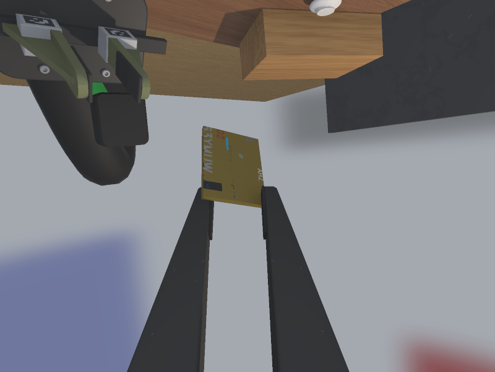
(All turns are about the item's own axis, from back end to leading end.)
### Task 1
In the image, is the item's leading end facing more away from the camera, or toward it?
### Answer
Away
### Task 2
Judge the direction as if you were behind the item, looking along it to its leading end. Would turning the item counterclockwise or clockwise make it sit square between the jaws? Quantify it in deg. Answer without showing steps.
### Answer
Counterclockwise, 23.3°
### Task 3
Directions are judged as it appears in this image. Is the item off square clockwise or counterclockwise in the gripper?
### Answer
Clockwise
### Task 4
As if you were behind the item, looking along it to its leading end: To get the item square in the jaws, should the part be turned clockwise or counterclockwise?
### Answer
Counterclockwise
